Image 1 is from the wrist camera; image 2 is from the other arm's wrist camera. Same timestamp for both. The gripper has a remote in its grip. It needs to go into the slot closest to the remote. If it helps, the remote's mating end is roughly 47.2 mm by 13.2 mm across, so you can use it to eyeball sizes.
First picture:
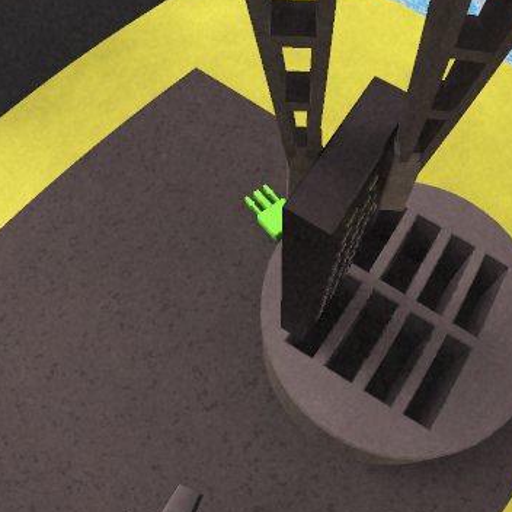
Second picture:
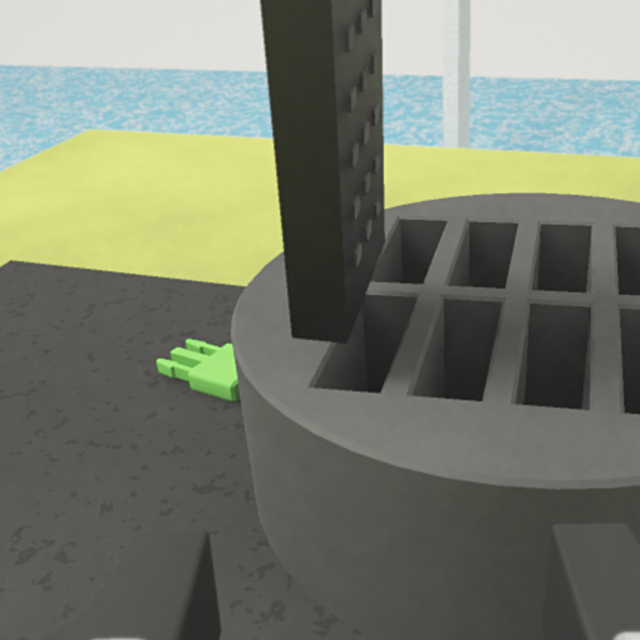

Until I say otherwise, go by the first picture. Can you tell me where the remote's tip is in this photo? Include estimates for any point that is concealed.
(317, 295)
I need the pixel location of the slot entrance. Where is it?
(325, 310)
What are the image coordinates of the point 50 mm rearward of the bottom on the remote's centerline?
(325, 263)
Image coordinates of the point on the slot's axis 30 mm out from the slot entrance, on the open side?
(331, 289)
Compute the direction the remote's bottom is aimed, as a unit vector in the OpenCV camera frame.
[0.01, 0.38, 0.92]
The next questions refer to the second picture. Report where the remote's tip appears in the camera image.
(342, 288)
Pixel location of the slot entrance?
(369, 336)
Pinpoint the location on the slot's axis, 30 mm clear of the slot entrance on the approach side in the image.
(363, 226)
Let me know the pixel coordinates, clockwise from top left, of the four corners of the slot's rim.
(361, 291), (417, 294), (379, 391), (312, 385)
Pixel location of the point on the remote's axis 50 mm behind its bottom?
(332, 92)
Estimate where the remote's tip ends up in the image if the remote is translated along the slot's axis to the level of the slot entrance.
(345, 334)
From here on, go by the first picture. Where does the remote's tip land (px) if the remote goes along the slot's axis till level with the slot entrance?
(314, 304)
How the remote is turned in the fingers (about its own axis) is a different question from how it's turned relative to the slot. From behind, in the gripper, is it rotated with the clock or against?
with
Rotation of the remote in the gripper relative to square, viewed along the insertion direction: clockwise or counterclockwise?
Clockwise
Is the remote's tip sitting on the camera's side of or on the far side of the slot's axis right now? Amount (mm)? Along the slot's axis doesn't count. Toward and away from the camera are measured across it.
far side, 1.8 mm
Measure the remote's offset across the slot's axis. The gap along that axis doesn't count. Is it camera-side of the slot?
No.
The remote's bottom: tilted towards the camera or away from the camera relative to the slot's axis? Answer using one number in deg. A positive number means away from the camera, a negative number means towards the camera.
+6.3
